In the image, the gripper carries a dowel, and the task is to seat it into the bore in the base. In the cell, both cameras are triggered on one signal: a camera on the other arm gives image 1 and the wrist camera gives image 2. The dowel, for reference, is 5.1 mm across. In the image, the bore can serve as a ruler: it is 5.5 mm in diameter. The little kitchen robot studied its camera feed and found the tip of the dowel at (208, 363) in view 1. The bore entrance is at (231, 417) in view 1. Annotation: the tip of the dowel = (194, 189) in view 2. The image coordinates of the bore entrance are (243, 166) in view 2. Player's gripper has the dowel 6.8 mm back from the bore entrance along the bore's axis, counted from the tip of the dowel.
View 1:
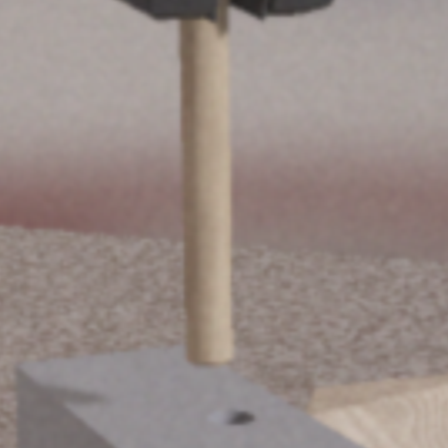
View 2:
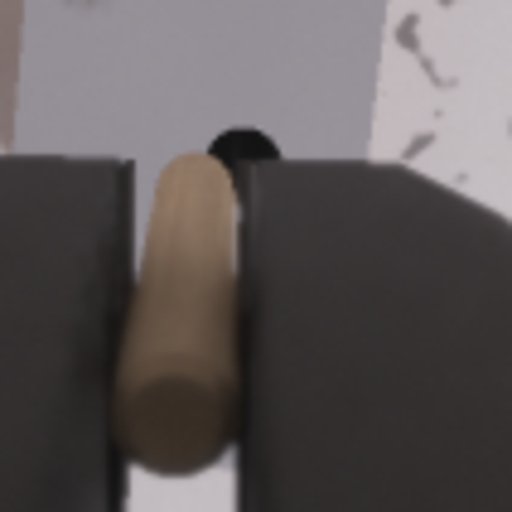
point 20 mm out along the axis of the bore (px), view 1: (236, 242)
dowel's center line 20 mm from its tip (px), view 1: (206, 179)
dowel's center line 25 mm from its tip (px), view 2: (189, 253)
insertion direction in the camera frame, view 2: [0.01, -0.25, 0.97]
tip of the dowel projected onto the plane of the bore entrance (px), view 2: (196, 167)
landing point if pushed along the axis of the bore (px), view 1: (207, 422)

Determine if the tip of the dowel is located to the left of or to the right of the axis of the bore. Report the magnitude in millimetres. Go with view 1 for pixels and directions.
2.7 mm left

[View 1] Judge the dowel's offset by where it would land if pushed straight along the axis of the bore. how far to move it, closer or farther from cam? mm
farther, 1.8 mm

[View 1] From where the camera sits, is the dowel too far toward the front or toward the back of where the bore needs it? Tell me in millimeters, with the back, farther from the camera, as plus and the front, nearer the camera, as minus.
-1.8 mm

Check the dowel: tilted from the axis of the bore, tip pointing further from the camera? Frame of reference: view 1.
no

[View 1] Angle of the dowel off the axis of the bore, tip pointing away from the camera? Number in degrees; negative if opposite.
-3.8

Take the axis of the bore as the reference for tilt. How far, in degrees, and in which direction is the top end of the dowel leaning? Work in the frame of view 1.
2.1° to the left

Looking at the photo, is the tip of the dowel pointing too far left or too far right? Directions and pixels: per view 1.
It's pointing too far right.
